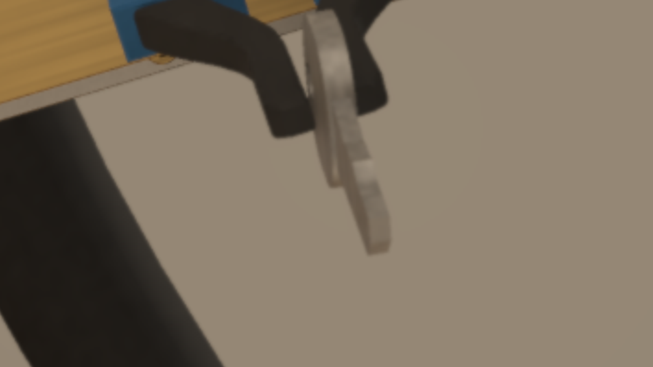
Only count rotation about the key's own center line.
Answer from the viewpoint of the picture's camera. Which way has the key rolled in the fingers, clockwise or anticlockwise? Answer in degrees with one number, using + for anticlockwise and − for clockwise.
-9.2

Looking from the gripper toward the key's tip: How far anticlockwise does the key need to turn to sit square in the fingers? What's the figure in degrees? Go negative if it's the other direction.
-9.2

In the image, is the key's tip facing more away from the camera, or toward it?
Toward

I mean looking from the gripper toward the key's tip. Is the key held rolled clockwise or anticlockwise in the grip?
Anticlockwise

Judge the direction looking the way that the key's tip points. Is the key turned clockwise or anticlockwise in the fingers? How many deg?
Anticlockwise, 9.2°
